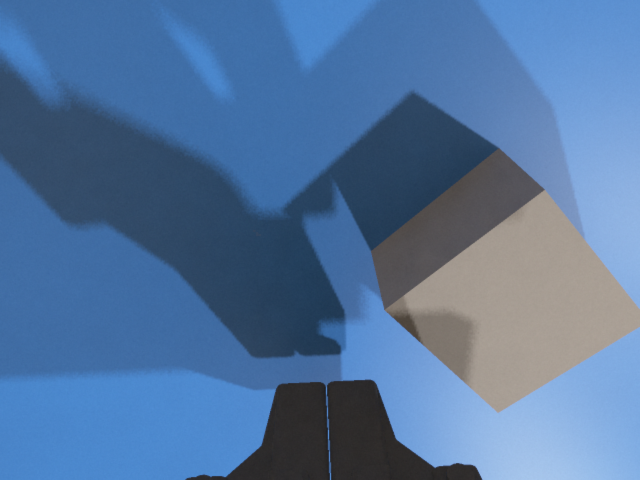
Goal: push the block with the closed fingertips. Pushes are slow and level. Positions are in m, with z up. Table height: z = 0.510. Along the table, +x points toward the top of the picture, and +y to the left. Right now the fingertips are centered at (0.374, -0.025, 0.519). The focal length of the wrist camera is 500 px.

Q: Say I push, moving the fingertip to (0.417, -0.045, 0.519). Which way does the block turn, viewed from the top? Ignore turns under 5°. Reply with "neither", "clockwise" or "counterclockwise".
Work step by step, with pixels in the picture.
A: The push goes from (327, 404) to (439, 226).
In the picture, it goes mostly up.
The center of mass is at (498, 283). Projected to the push's height, it's at (495, 278).
The push's line passes left of the center of mass.
Pushing up, left of the center of mass, turns it clockwise.
Answer: clockwise

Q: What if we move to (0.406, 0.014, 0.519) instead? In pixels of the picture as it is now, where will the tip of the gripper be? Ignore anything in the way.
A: (124, 285)
